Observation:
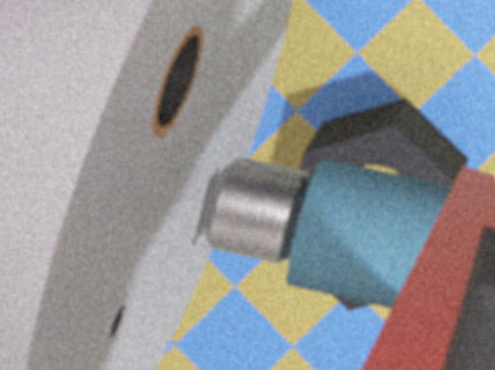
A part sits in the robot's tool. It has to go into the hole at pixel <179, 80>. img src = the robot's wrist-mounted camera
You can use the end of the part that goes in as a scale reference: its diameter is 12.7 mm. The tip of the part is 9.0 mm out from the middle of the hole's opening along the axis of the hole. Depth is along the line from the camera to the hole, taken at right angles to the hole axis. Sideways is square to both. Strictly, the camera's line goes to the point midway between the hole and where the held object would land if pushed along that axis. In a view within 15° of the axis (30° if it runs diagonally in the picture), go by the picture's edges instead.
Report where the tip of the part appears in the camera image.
(214, 199)

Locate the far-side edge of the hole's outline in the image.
(189, 85)

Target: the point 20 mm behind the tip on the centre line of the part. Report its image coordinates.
(345, 228)

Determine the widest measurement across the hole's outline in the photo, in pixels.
99

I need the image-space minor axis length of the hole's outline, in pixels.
25

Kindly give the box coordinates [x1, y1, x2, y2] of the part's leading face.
[202, 167, 226, 231]

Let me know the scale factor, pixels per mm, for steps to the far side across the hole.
1.9

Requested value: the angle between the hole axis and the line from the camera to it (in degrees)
74.7

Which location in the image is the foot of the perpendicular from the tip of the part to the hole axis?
(238, 95)

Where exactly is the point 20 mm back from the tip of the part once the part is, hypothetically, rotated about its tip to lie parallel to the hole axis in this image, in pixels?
(344, 232)

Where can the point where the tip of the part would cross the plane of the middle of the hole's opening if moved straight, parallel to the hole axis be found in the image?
(156, 184)

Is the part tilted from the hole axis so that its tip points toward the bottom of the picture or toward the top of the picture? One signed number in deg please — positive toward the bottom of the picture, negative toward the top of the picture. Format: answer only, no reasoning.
1.6

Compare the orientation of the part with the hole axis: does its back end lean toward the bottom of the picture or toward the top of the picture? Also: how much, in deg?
1.6° up

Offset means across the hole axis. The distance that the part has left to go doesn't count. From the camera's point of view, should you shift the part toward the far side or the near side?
The near side

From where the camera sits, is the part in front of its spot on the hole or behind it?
behind

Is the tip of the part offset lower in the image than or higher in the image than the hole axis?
Lower

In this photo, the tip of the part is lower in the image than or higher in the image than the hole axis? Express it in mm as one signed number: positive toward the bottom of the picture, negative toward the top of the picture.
14.2

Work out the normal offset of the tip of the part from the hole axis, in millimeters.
16.6
